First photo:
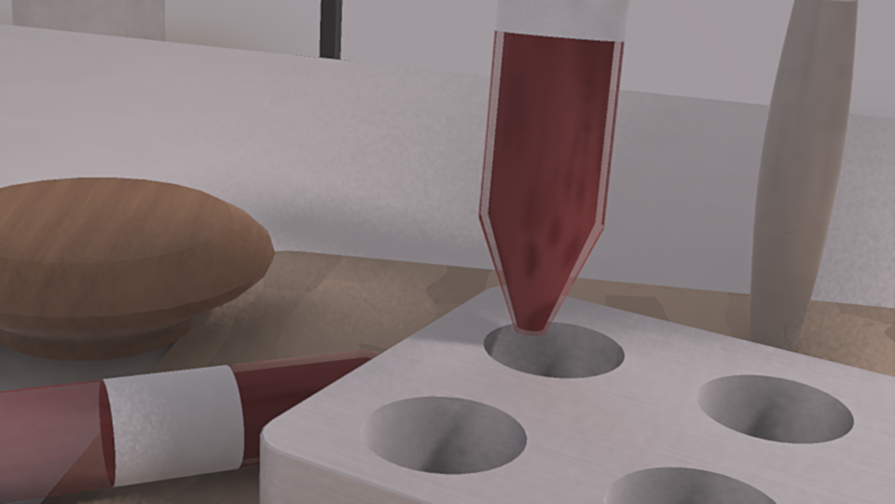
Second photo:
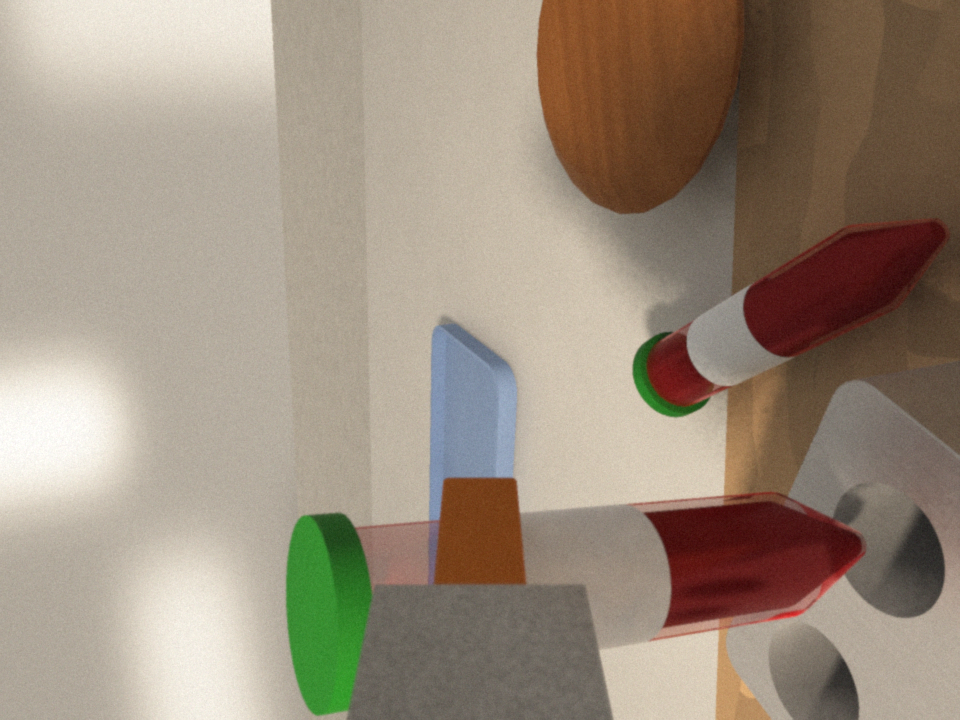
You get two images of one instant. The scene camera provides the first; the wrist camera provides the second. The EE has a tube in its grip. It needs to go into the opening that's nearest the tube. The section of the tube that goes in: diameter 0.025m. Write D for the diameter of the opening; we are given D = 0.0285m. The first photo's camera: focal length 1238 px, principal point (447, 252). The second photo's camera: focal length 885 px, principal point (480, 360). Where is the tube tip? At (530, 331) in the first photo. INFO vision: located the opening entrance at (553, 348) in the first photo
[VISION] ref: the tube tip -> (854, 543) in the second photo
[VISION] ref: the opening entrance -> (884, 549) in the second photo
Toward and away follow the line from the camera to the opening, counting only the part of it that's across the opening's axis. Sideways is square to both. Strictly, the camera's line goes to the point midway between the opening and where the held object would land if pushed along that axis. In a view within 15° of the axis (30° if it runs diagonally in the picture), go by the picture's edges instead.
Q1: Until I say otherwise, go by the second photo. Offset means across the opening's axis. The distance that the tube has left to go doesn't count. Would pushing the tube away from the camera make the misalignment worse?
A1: Yes
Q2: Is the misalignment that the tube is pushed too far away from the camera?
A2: Yes
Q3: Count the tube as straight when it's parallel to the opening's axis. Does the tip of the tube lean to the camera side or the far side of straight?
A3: It leans to the far side, by 5°.
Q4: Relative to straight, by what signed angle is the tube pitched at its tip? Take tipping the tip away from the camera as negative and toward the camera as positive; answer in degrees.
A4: -5°
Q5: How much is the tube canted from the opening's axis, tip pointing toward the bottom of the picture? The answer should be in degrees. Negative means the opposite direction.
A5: 6
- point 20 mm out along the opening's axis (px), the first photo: (562, 254)
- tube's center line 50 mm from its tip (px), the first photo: (554, 81)
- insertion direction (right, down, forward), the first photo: [-0.06, 0.94, 0.33]
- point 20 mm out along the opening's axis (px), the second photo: (812, 570)
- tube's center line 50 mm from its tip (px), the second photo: (665, 567)
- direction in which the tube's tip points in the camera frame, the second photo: [0.90, 0.00, 0.44]
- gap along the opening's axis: 3.2 mm
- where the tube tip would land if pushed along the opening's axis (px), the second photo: (865, 540)
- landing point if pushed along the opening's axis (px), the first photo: (528, 346)
